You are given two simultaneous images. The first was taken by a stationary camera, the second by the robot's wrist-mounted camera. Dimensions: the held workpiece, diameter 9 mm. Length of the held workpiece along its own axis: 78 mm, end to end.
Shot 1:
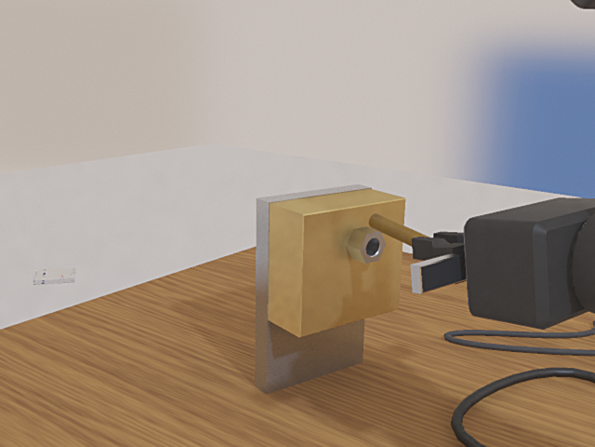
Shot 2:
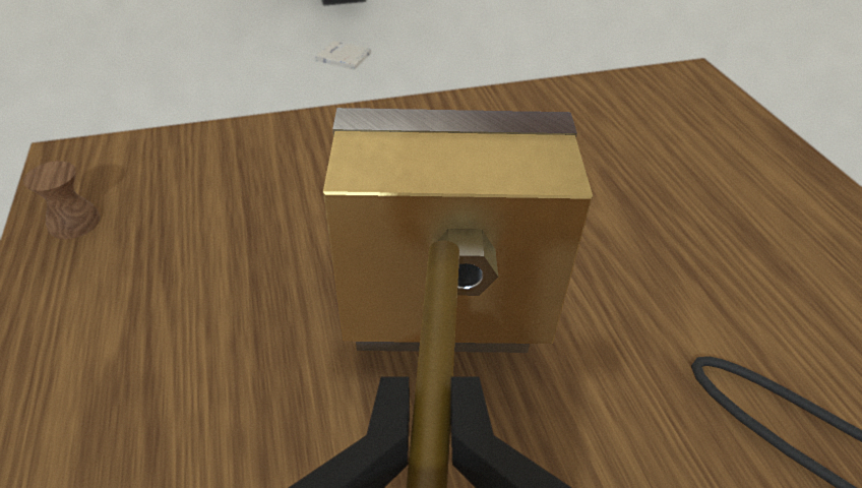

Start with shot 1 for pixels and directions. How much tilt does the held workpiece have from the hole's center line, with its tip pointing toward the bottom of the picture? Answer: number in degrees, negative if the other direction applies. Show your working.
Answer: Tip at (374, 220)
30 mm back along its center line: (408, 236)
If it were straight, that would be at (411, 232)
The difference has a component of 4.9 px toward the bottom of the picture
At about 1.8 px/mm, that's 4.9 / 1.8 = 2.7 mm
Its rear end leans asin(2.7 / 30) = 5° that way, so its tip points toward the top of the picture
So: -5

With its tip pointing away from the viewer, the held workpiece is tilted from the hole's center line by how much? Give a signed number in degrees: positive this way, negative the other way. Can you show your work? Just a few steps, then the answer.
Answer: Tip at (374, 220)
30 mm back along its center line: (408, 236)
If it were straight, that would be at (411, 232)
The difference has a component of 1.4 px toward the viewer
At about 1.2 px/mm, that's 1.4 / 1.2 = 1.2 mm
Its rear end leans asin(1.2 / 30) = 2° that way, so its tip points away from the viewer
So: 2

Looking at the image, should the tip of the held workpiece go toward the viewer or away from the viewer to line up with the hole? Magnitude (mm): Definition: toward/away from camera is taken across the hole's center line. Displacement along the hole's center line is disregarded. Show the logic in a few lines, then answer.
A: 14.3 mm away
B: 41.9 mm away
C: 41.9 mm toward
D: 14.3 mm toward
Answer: Shot 1: tip at (374, 220), hole at (373, 247)
Shot 2: tip at (444, 250), hole at (464, 276)
Let g be the gap along the axis, d the offset away from shot 1's camera, and s the offset downward in shot 1
s ≈ -15.4 mm
In shot 1 it looks -4.3 mm out along the axis: 0.72 g + 0.69 d + 0.02 s = -4.3
In shot 2 it looks -5.6 mm across the axis (right is positive): 0.89 d - 0.46 s = -5.6
Solving: g = 8.1 mm, d = -14.3 mm
So: A
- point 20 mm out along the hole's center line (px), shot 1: (396, 255)
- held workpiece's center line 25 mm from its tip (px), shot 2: (438, 321)
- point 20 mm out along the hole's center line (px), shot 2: (467, 325)
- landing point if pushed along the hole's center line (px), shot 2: (443, 231)
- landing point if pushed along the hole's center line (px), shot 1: (365, 217)

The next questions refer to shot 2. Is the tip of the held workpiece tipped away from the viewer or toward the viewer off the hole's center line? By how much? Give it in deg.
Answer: 4° toward

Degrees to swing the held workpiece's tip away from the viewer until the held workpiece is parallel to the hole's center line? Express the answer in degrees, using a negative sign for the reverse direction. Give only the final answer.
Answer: 4
